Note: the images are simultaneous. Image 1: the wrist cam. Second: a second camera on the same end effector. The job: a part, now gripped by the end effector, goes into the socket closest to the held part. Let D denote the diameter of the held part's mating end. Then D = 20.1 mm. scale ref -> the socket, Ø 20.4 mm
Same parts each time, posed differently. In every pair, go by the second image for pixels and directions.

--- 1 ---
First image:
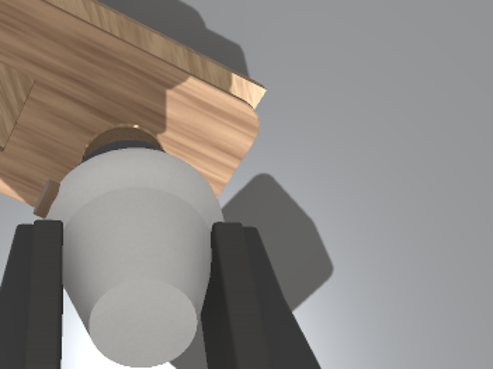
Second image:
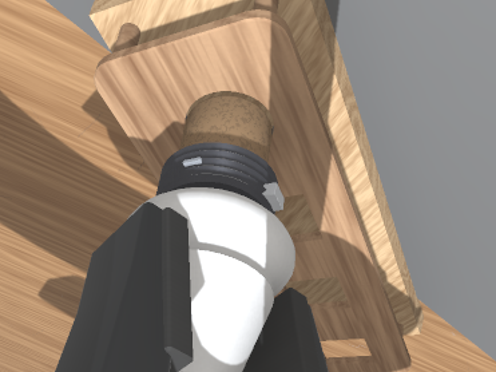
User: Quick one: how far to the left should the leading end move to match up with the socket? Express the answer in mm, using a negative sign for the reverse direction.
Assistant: 0.0

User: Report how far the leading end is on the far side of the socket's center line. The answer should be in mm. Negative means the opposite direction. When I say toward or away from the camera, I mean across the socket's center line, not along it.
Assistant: 0.0

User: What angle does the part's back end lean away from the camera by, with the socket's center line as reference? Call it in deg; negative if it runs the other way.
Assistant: 0

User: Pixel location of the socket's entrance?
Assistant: [228, 125]

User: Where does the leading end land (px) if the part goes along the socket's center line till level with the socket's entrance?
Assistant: [228, 125]

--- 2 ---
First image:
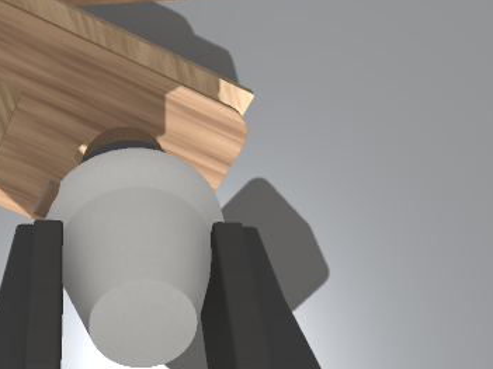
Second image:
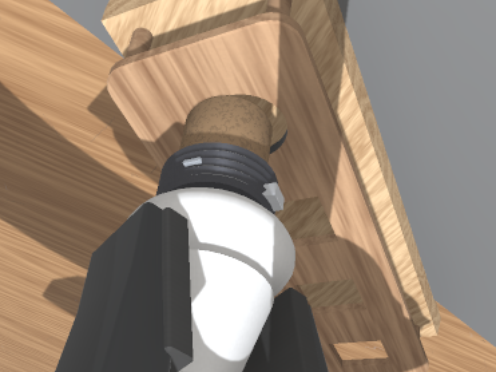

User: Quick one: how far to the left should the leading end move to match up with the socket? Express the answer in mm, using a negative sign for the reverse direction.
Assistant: -3.2

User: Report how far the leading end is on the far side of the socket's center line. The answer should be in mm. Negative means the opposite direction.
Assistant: 0.0

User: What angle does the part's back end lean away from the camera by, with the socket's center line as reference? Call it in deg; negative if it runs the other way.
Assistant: 0

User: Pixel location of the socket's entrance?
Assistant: [242, 128]

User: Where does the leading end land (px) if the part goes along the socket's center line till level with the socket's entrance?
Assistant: [228, 126]

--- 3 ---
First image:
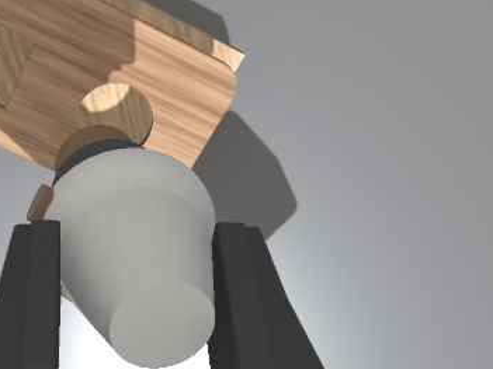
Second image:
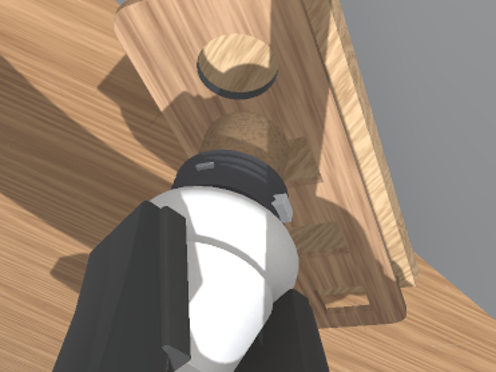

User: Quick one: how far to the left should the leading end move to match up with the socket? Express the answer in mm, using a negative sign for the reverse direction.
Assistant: 5.4

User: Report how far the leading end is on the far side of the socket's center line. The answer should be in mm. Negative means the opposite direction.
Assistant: 1.4

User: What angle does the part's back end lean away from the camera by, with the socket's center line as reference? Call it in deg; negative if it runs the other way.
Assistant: -6

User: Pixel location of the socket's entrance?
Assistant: [237, 68]

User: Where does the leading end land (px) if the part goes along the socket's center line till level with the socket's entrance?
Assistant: [257, 75]
